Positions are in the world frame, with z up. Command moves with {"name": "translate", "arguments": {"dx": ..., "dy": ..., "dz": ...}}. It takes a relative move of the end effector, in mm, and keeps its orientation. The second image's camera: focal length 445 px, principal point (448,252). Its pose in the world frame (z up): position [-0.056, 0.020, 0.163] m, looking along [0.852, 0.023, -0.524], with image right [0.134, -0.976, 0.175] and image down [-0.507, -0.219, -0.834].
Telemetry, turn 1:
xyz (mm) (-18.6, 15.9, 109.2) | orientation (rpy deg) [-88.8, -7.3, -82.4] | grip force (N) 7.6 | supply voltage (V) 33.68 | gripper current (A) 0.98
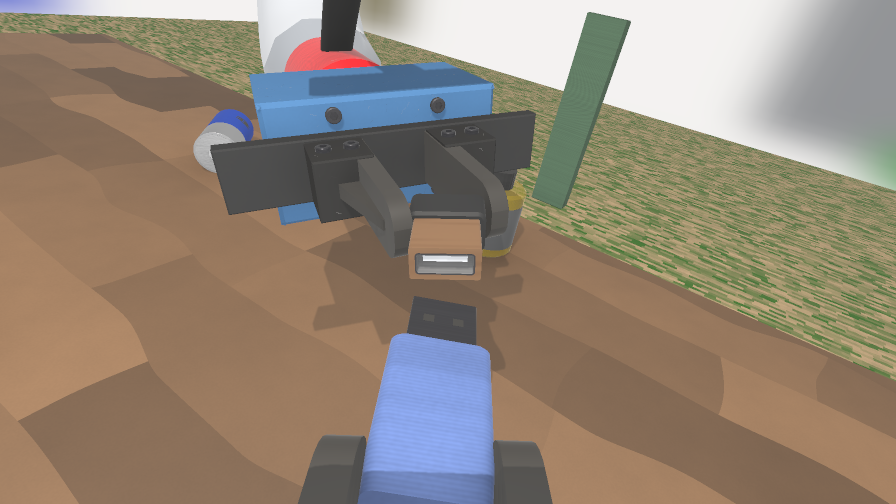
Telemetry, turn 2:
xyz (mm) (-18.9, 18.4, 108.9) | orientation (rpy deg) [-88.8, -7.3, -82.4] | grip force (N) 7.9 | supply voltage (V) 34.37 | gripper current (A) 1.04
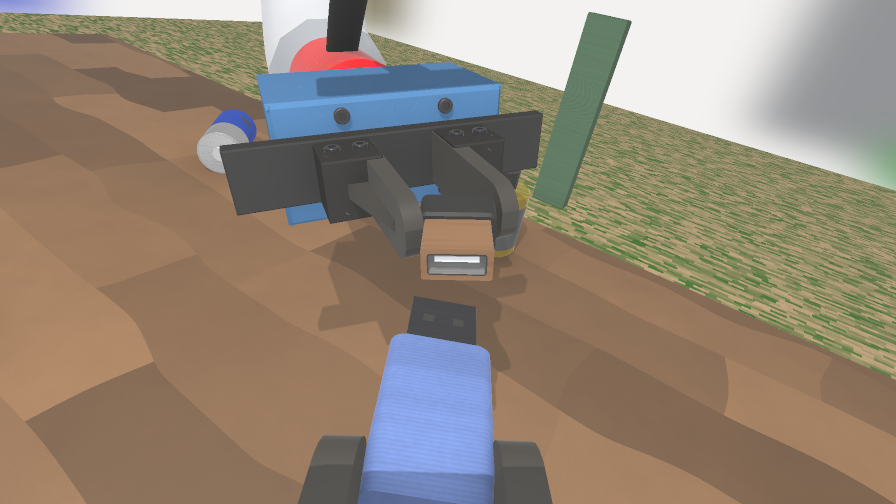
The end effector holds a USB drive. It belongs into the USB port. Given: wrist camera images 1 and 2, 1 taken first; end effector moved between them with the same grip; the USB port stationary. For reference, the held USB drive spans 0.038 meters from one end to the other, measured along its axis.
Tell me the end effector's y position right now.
18.4 mm
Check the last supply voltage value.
34.37 V
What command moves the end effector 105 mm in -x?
{"name": "translate", "arguments": {"dx": -105.0, "dy": 0.0, "dz": 0.0}}
